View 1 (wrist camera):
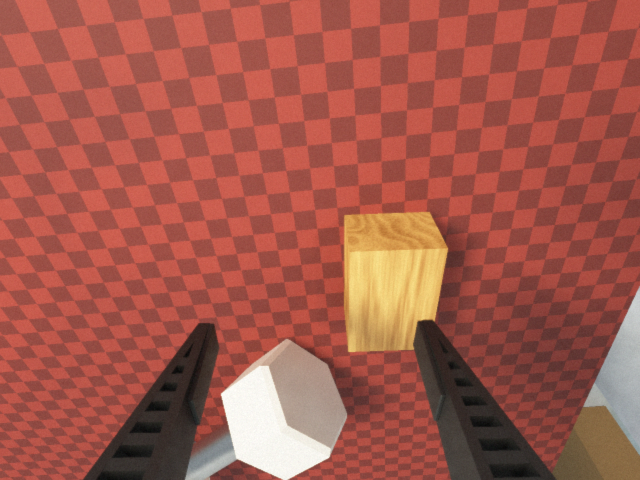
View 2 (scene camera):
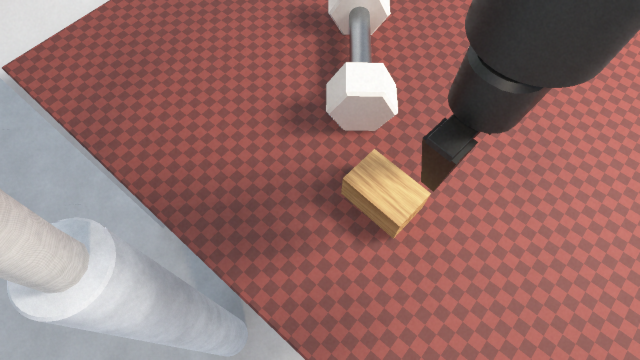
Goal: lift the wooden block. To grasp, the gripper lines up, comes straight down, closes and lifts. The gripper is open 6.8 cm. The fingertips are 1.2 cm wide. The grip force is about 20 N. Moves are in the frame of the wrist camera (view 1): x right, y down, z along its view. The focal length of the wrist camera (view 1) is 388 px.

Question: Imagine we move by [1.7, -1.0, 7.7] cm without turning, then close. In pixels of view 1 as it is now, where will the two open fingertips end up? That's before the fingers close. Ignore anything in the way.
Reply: [286, 282] and [411, 280]

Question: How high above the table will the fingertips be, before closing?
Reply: 1.2 cm

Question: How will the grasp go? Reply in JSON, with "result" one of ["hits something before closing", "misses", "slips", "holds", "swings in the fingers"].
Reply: {"result": "hits something before closing"}

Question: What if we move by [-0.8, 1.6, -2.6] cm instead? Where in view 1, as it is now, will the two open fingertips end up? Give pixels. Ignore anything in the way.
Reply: [163, 415] and [409, 411]

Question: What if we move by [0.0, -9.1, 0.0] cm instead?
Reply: [217, 69] and [414, 68]

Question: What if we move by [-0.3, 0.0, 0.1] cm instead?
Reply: [208, 334] and [403, 331]
